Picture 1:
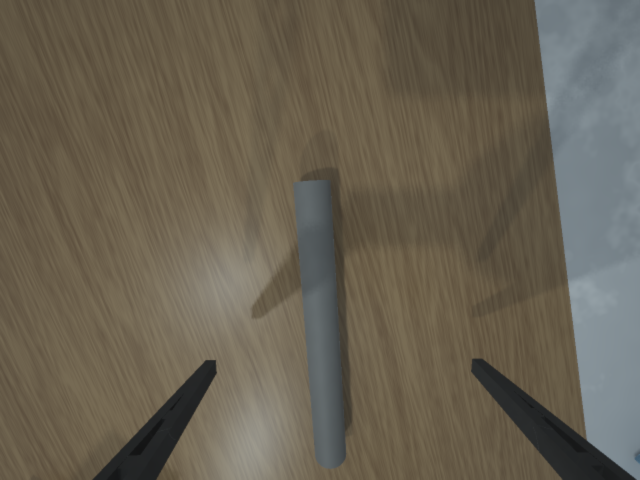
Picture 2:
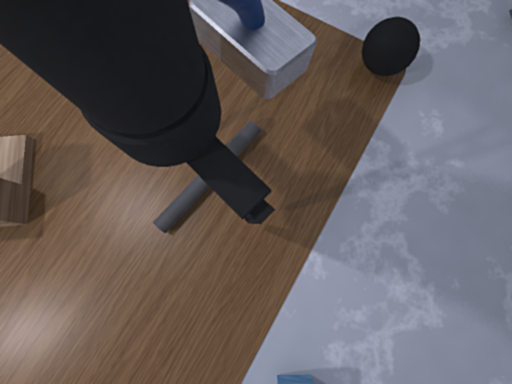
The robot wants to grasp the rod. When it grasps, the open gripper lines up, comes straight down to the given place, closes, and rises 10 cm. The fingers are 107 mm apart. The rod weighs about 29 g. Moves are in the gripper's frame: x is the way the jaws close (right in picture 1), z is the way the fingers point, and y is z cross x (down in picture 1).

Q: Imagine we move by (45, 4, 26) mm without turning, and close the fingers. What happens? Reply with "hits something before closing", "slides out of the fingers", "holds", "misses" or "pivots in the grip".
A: hits something before closing
